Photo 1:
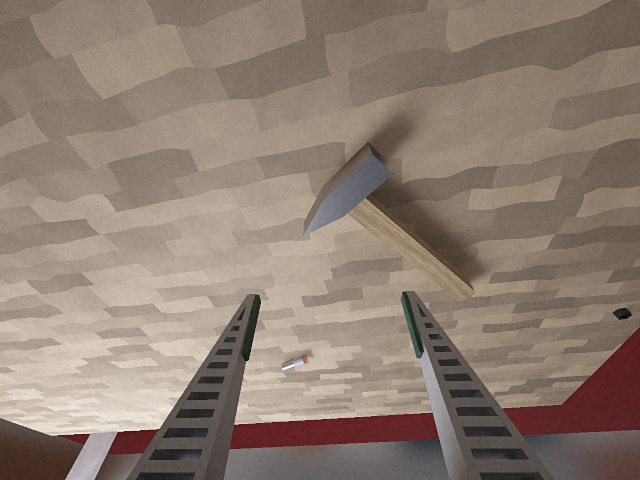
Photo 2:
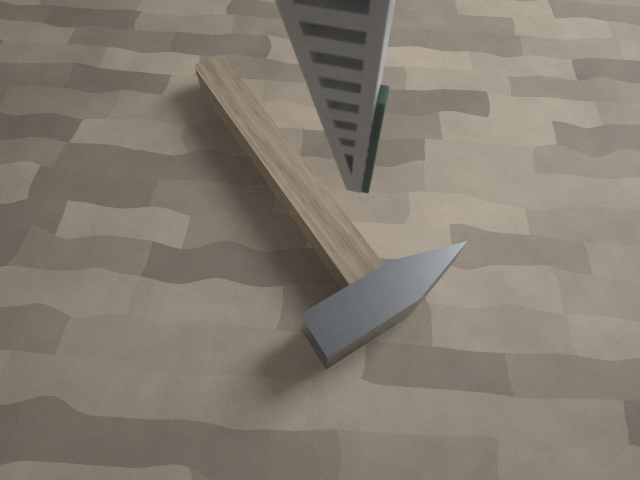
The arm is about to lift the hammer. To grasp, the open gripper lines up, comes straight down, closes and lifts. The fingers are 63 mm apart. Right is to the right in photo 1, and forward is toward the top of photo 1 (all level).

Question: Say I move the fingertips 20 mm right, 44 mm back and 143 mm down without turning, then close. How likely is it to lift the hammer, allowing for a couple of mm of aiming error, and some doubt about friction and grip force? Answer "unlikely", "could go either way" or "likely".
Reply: could go either way

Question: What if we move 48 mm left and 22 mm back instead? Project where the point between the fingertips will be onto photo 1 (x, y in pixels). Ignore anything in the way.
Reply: [233, 323]

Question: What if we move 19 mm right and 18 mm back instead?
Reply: [368, 319]

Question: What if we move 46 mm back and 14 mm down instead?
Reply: [327, 326]

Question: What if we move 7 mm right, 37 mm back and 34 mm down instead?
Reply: [338, 289]

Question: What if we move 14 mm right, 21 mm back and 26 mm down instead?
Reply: [353, 283]

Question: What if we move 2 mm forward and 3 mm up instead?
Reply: [330, 297]

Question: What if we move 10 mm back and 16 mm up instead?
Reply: [330, 341]
